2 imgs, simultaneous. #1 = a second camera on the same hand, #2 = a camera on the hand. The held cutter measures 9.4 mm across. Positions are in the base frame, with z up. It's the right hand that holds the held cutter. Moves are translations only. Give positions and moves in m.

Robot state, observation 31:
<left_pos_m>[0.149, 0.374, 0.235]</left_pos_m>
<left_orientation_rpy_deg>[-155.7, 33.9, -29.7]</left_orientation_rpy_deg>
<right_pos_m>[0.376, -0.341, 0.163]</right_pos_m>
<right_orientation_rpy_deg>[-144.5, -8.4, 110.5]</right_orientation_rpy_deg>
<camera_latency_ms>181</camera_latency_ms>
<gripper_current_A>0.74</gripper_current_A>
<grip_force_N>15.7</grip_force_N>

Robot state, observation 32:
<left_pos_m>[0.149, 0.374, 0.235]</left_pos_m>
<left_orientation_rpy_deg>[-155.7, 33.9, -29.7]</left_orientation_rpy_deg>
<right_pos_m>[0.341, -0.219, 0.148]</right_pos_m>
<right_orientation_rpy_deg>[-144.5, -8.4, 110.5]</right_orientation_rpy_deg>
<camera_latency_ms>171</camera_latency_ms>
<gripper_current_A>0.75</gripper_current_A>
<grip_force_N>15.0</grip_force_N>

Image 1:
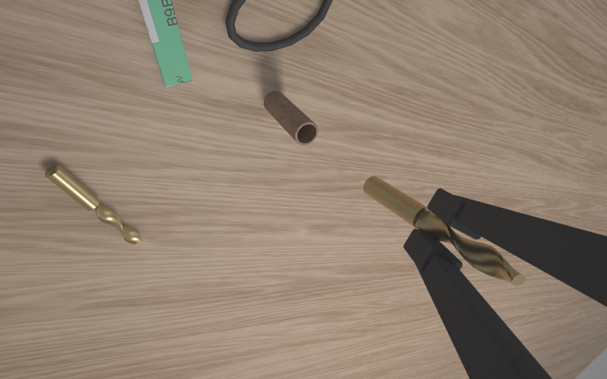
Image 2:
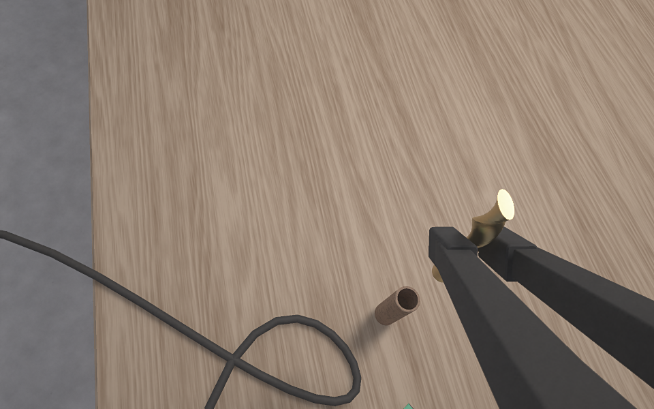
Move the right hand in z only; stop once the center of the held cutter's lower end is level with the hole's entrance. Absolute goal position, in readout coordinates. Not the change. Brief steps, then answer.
Now at [0.341, -0.219, 0.148]
Move by [0.000, 0.000, -0.062]
x: 0.341 + 0.000 = 0.341
y: -0.219 + 0.000 = -0.219
z: 0.148 - 0.062 = 0.086
=> [0.341, -0.219, 0.086]
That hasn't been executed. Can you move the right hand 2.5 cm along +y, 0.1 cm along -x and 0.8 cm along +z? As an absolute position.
[0.340, -0.194, 0.156]
